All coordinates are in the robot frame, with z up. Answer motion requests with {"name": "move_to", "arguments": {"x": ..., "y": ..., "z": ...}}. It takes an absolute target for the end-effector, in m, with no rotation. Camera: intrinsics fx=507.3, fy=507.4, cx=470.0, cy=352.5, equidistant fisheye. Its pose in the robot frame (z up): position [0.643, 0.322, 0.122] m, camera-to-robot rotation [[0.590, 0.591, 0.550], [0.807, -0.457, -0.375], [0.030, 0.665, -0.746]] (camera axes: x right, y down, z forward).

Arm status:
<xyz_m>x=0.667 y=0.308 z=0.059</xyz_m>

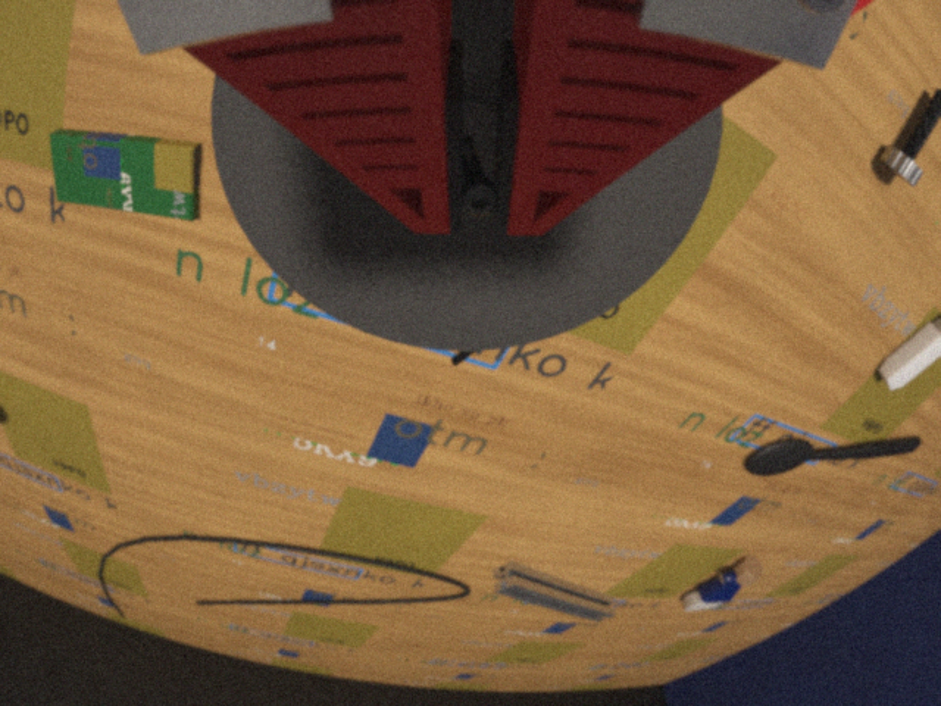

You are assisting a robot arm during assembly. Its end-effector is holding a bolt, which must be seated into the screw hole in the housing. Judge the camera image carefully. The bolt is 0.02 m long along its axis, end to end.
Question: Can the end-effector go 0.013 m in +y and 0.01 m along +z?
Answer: {"name": "move_to", "arguments": {"x": 0.667, "y": 0.321, "z": 0.069}}

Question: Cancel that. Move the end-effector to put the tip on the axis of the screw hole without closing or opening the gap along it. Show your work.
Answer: Now at x=0.667 y=0.308 z=0.059
Move by x=0.004 y=-0.003 z=0.000
x: 0.667 + 0.004 = 0.671
y: 0.308 - 0.003 = 0.305
z: 0.059 + 0.000 = 0.059
=> {"name": "move_to", "arguments": {"x": 0.671, "y": 0.305, "z": 0.059}}
